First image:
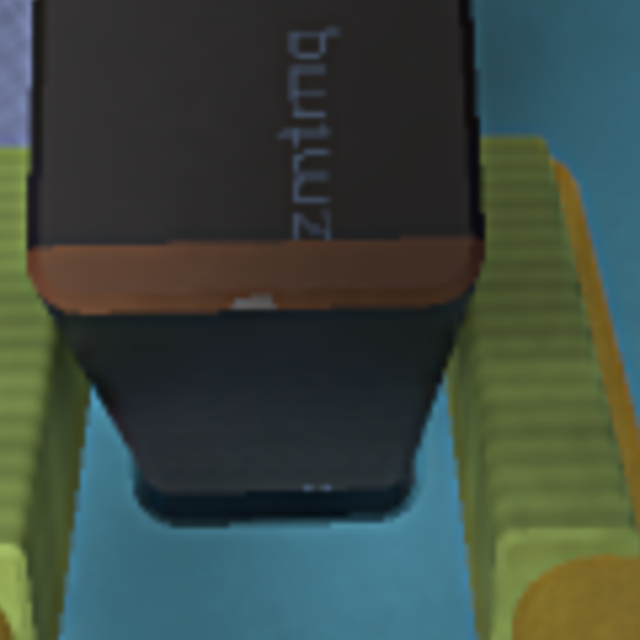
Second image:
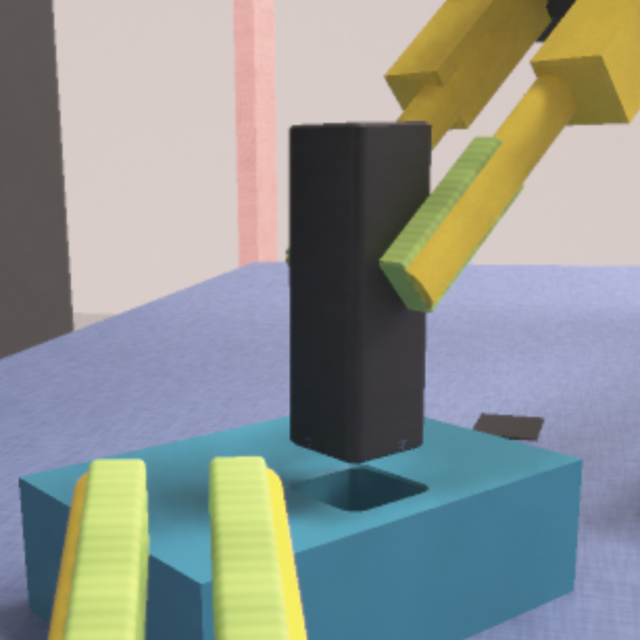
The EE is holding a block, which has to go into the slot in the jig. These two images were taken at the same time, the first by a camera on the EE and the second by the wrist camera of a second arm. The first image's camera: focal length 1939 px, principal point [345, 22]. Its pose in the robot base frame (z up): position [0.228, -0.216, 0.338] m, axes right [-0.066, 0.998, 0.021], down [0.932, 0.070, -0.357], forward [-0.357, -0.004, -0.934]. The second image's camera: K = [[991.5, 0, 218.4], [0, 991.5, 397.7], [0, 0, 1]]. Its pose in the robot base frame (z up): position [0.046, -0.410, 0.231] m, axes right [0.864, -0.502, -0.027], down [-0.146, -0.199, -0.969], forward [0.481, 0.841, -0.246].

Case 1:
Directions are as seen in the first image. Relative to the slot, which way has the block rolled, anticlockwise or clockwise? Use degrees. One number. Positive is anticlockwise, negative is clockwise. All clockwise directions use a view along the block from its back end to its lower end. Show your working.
Across its lower end, its midline runs from [149, 357] to [401, 351]
Matched to the slot, that would run from [149, 357] to [401, 351]
So it's rolled about 0°
Final answer: 0
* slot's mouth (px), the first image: [277, 377]
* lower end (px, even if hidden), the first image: [275, 354]
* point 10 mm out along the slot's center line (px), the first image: [275, 357]
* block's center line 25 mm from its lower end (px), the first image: [270, 294]
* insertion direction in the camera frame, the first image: [-0.02, 0.36, 0.93]
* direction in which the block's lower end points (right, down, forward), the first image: [-0.02, 0.36, 0.93]
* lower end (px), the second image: [356, 444]
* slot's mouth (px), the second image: [356, 486]
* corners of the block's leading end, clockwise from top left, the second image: [289, 442], [357, 426], [423, 446], [353, 465]
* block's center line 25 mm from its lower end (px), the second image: [357, 346]
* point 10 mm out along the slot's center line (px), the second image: [356, 448]
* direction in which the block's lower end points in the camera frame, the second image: [0.02, 0.97, 0.25]
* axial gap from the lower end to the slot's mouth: 11.0 mm
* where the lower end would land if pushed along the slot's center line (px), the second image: [355, 486]
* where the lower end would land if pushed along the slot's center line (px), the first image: [277, 376]
